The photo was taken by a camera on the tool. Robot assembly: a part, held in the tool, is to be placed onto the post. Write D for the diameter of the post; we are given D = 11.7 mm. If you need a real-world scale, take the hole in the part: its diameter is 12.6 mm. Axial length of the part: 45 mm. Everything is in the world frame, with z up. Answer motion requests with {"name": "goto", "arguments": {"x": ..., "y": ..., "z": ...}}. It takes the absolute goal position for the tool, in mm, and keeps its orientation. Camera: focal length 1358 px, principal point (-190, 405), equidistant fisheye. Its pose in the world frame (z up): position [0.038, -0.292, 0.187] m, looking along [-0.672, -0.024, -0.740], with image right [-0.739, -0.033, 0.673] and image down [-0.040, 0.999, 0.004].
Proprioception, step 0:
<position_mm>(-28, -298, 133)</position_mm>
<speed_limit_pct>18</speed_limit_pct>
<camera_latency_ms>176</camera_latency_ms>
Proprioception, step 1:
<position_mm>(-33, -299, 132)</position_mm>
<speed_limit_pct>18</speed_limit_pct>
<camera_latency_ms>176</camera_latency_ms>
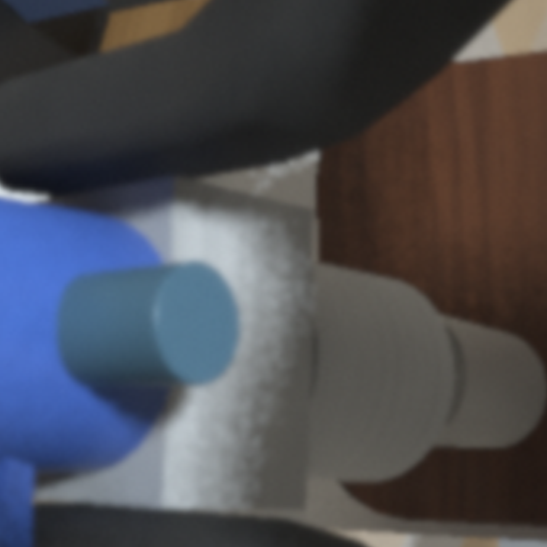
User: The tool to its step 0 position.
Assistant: {"name": "goto", "arguments": {"x": -28, "y": -298, "z": 133}}
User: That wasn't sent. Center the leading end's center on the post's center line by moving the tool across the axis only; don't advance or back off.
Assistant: {"name": "goto", "arguments": {"x": -33, "y": -300, "z": 131}}
